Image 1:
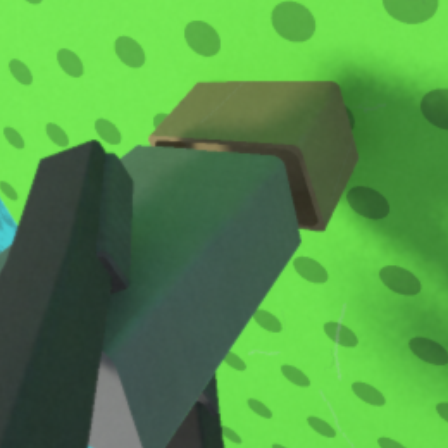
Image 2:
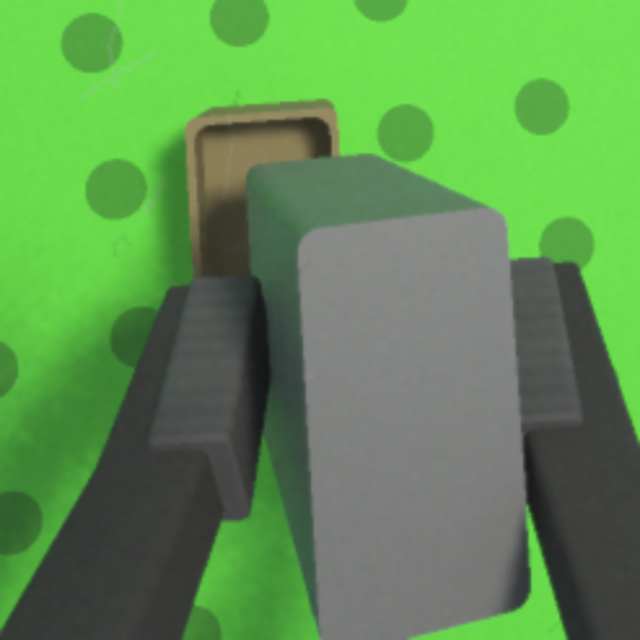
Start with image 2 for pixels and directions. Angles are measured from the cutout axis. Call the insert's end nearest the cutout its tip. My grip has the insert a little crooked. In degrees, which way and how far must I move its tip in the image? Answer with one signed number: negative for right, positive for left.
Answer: -9°
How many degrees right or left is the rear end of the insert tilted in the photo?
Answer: 9° right.
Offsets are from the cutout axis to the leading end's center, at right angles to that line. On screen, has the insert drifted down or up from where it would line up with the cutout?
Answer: Down
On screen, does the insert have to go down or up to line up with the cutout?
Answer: Up
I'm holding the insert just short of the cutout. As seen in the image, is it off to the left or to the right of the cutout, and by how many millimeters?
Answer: To the right, 8.1 mm
